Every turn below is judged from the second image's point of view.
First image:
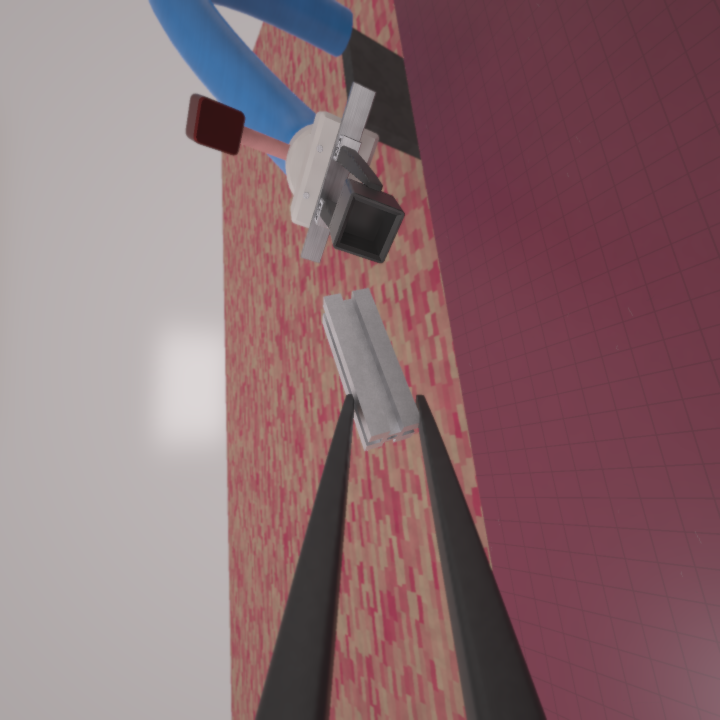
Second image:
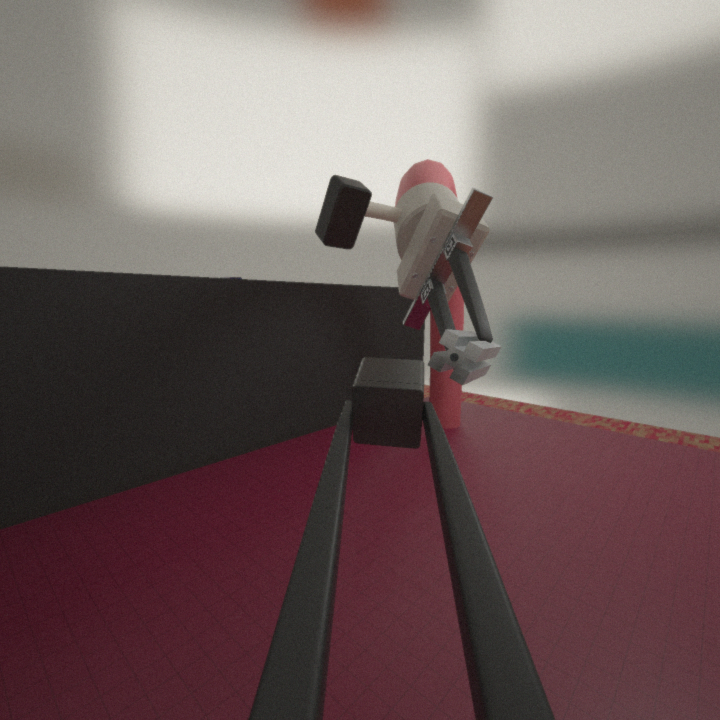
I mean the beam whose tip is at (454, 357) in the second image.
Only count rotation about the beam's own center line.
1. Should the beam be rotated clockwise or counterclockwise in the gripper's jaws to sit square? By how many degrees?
8° clockwise
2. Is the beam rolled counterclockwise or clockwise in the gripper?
Counterclockwise
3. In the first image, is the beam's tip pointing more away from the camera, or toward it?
Away
